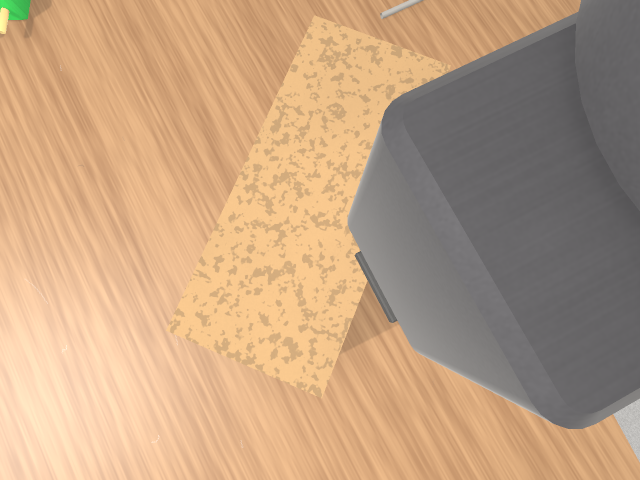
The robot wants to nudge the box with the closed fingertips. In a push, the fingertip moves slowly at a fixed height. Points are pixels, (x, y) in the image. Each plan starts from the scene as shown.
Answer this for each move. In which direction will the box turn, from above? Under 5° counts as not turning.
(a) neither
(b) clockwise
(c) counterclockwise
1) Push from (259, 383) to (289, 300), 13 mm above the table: a
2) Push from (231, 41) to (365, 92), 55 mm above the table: b
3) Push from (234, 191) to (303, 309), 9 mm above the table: c
